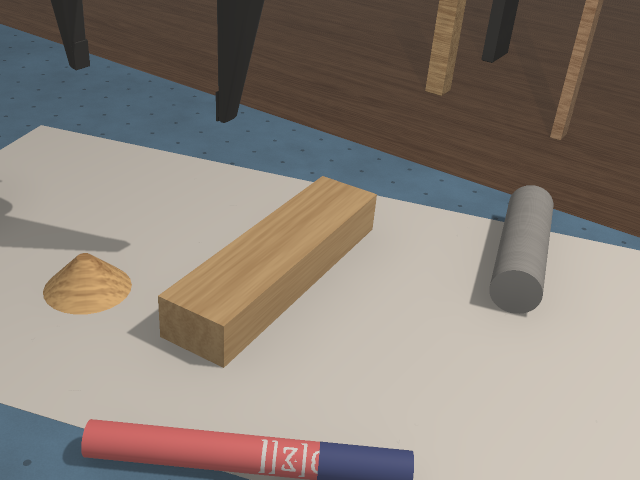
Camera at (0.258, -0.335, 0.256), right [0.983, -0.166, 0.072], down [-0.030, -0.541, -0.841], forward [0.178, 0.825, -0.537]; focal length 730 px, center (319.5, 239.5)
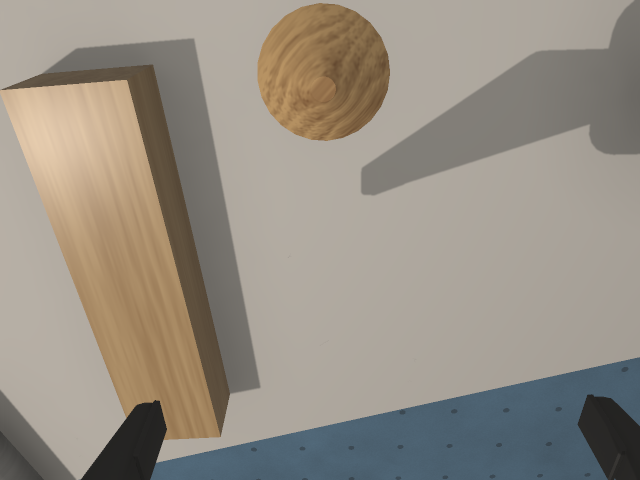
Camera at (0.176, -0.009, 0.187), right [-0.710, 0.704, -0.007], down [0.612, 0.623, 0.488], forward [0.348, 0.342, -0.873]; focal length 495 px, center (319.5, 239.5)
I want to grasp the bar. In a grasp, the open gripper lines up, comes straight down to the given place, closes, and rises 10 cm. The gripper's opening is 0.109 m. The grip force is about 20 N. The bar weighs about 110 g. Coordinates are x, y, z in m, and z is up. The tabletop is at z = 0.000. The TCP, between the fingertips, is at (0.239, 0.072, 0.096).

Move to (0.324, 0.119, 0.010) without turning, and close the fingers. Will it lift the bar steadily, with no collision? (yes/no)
no
